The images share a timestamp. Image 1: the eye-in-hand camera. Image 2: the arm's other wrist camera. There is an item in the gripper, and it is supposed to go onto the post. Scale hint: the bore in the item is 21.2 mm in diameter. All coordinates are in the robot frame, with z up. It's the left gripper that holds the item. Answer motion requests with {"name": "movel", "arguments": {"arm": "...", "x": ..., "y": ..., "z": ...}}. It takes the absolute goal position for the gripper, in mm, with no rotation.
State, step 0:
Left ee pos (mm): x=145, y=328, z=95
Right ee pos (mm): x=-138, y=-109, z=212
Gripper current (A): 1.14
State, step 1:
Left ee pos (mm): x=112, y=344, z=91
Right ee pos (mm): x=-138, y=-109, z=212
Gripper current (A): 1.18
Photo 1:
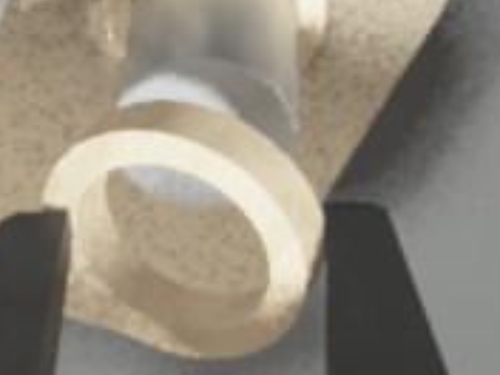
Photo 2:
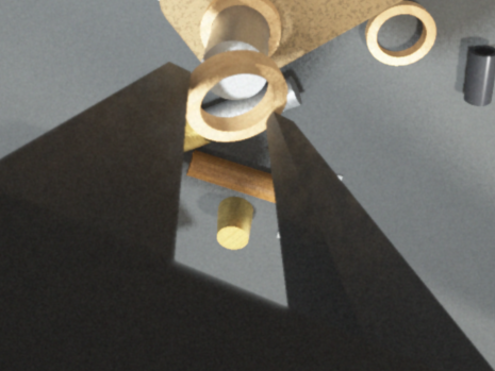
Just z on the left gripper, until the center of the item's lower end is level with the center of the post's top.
{"name": "movel", "arguments": {"arm": "left", "x": 112, "y": 344, "z": 78}}
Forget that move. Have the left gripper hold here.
{"name": "movel", "arguments": {"arm": "left", "x": 112, "y": 344, "z": 91}}
